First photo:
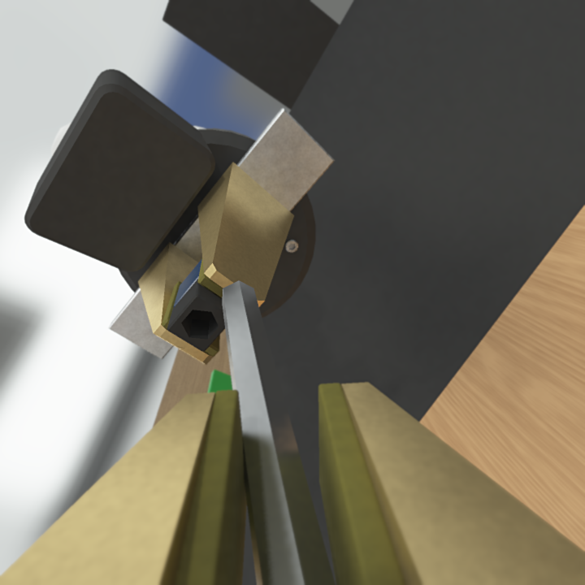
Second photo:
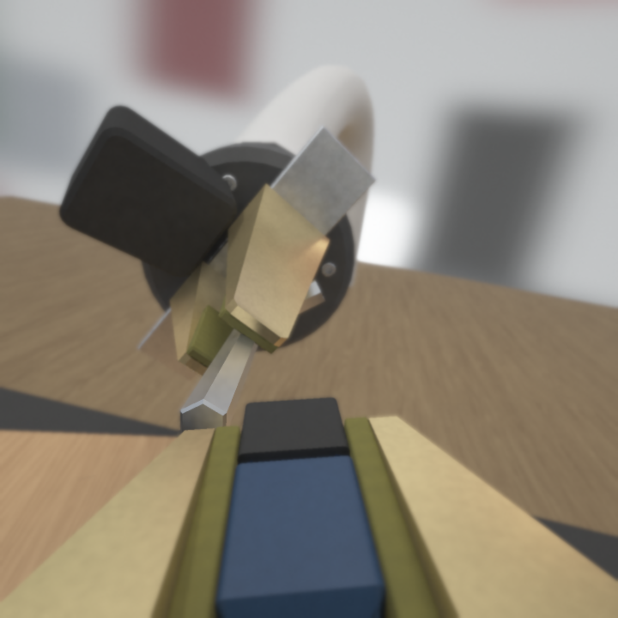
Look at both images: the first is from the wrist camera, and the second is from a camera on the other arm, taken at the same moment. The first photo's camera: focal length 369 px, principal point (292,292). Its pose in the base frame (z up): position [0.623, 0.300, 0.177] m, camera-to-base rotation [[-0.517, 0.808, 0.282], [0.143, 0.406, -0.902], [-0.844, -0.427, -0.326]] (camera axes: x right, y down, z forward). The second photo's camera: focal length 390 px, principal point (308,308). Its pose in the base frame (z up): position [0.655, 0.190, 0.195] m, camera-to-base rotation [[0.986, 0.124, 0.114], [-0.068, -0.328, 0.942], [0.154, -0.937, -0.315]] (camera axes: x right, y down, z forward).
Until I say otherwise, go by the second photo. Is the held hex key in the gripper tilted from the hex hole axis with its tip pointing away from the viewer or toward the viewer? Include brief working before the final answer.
Tip at (202,425)
30 mm back along its center line: (237,354)
If it were straight, that would be at (230,336)
The difference has a component of 16.1 px away from the viewer
At about 4.54 px/mm, that's 16.1 / 4.54 = 3.5 mm
Its back end leans asin(3.5 / 30) = 7° that way, so its tip points toward the viewer
Answer: toward

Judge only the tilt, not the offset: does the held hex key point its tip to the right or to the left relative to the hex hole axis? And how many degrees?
left, 3°

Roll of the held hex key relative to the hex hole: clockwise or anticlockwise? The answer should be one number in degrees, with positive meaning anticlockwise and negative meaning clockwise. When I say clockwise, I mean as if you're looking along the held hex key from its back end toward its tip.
-24

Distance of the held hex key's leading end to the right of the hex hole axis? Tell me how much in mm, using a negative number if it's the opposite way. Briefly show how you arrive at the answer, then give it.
Tip at (202,425), hex hole at (292,432)
Gap along the axis ≈ 3.8 mm
Pushed straight in, it lands at (196,444)
Its miss has a component of 94.3 px to the left
Scale that way ≈ 8.43 px/mm
Offset = 94.3 / 8.43 = 11.2 mm
Answer: -11.2

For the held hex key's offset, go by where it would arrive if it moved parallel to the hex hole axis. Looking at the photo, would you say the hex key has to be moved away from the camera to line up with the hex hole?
No

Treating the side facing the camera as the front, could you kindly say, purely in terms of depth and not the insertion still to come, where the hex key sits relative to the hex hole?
Behind it
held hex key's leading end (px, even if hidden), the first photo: (237,294)
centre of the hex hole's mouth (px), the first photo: (200,324)
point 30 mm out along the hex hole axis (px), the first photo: (185,432)
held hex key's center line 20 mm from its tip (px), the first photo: (251,363)
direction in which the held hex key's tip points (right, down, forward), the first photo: [-0.22, -0.51, 0.83]
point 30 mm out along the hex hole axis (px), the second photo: (288,337)
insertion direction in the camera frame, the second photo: [0.07, 0.31, -0.95]
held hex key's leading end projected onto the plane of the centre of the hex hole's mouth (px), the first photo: (237,287)
